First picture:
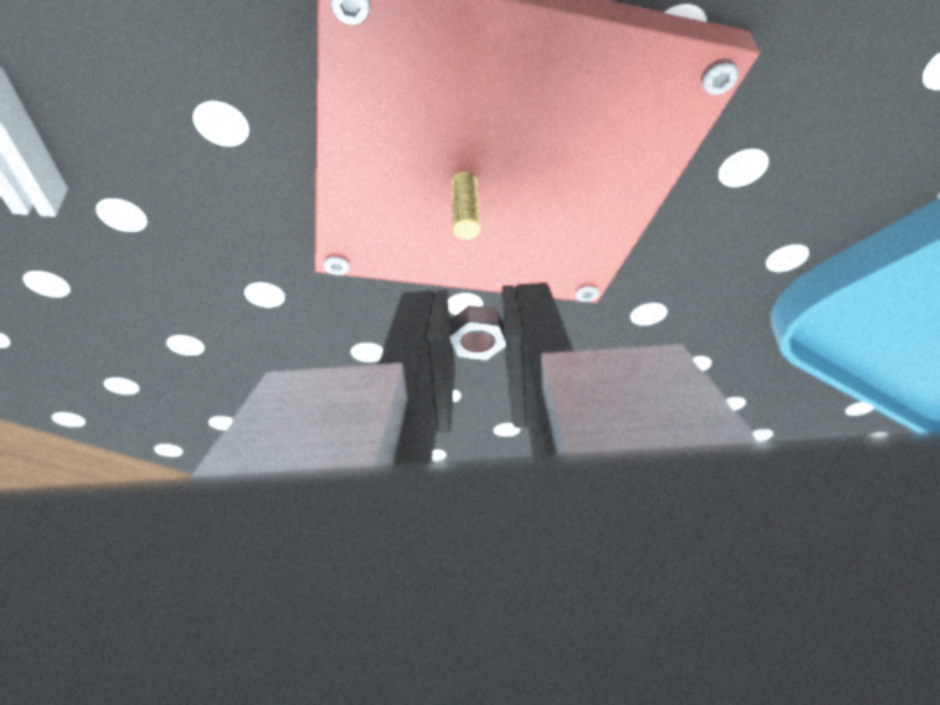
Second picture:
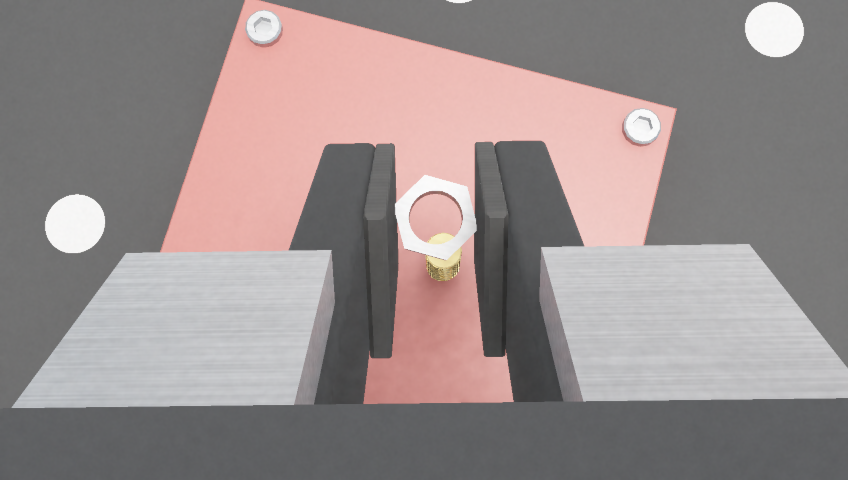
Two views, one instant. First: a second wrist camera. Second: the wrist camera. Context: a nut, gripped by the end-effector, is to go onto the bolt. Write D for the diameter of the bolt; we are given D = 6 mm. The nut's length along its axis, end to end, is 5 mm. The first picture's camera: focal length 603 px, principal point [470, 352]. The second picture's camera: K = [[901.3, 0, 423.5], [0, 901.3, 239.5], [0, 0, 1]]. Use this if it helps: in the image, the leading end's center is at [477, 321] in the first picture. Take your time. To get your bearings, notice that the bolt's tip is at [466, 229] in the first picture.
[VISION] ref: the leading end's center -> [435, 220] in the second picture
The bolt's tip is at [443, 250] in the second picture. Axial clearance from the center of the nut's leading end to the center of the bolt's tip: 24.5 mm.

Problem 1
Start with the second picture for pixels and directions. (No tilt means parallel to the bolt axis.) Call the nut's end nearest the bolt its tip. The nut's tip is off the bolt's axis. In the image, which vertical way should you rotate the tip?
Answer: Down
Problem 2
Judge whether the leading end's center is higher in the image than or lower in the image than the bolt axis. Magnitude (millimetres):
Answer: Lower, 0.1 mm
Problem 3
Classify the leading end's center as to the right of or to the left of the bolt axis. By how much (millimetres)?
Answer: Left, 1.3 mm
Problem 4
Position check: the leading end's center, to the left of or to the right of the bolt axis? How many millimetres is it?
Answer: Left, 1.3 mm
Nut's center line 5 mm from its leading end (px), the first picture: [478, 341]
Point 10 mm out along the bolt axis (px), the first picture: [468, 265]
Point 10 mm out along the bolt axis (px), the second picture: [444, 238]
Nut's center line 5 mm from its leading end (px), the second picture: [435, 217]
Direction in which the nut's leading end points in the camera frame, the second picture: [0.00, 0.04, 1.00]
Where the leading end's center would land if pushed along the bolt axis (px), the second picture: [435, 251]
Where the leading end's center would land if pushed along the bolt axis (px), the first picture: [472, 229]
